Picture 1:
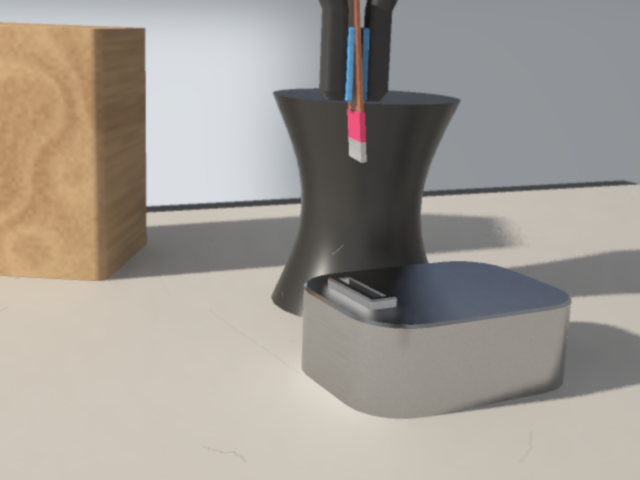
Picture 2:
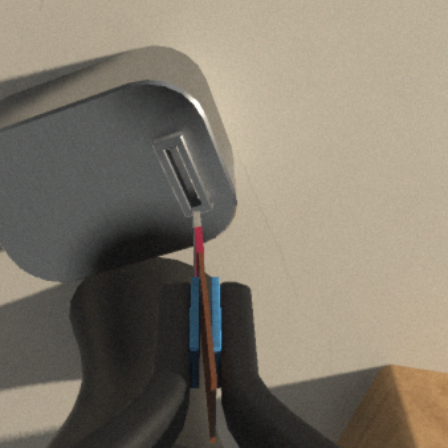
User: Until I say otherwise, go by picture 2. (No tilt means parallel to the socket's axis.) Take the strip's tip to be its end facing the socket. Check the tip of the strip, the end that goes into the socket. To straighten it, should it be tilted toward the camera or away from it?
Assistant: Away from it
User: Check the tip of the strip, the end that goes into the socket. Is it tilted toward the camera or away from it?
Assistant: Toward the camera
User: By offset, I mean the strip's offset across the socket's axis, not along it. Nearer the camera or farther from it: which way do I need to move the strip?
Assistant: Farther from it.
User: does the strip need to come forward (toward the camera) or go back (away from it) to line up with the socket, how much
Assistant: back, 5 mm
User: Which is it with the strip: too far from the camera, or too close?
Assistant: Too close to the camera, 5 mm.
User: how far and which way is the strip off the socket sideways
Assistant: 3 mm right
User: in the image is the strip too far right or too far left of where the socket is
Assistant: too far right
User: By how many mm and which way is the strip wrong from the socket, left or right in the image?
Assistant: 3 mm right
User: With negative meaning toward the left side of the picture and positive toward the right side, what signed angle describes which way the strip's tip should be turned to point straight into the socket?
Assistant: +4°
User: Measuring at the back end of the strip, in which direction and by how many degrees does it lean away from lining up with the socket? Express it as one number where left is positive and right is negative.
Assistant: -4°
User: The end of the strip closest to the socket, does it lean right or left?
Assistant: It leans left.
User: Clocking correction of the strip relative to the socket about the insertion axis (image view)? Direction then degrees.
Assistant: CCW 20 deg
